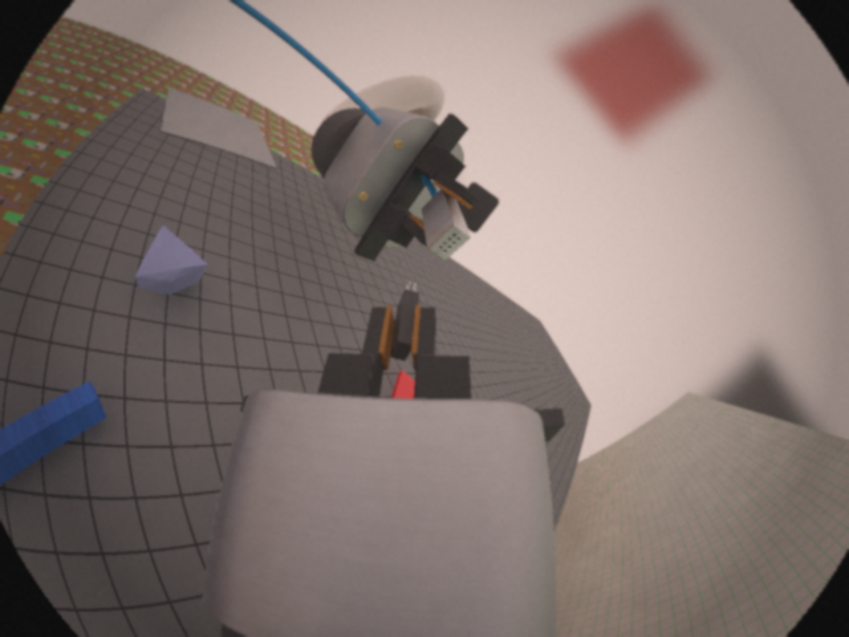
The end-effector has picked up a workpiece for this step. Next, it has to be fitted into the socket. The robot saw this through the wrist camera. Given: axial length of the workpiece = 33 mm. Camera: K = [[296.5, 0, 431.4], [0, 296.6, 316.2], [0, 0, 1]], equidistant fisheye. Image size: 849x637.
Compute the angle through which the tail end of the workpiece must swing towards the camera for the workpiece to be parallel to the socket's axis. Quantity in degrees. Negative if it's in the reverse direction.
1

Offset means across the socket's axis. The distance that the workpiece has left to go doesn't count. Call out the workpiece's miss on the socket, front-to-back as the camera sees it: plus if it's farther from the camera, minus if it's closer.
+17.4 mm

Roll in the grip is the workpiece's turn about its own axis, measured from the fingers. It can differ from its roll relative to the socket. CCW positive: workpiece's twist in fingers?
-23°

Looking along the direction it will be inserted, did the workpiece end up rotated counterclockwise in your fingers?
No

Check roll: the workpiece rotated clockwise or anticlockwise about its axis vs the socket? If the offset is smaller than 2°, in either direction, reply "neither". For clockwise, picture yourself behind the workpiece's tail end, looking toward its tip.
Anticlockwise

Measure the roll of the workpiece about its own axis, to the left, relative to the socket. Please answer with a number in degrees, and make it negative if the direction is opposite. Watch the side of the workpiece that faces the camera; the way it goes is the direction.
22

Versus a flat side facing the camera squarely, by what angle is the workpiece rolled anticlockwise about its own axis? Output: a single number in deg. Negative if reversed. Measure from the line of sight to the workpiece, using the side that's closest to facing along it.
-13

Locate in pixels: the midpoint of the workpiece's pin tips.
(409, 288)

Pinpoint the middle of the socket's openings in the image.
(449, 243)

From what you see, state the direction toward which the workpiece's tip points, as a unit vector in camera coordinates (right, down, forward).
[0.03, -0.74, 0.67]

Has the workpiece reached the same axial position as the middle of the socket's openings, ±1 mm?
No

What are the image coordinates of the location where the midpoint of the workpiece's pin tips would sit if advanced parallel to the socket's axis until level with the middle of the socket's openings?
(409, 283)

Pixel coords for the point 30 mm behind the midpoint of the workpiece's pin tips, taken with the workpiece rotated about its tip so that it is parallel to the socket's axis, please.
(412, 344)
